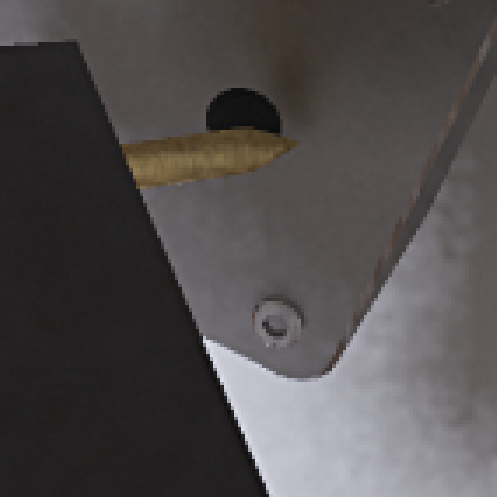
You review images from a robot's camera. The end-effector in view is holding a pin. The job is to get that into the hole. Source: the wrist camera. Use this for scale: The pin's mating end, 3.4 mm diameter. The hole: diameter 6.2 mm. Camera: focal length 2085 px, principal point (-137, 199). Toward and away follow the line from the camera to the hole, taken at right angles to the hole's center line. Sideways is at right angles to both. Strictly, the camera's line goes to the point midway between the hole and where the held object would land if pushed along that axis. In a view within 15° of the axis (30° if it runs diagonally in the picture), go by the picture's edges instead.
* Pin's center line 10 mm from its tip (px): (201, 156)
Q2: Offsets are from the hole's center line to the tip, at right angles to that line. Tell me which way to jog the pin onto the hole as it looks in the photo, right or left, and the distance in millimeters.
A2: Left, 4.0 millimeters
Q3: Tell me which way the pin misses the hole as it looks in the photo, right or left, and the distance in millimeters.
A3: Right, 4.0 millimeters
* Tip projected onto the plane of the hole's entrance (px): (300, 136)
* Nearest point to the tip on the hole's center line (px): (239, 130)
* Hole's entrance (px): (244, 124)
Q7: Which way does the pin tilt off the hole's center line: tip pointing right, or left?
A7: Right
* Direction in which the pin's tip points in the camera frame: [0.82, -0.12, 0.57]
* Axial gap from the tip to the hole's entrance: 1.2 mm
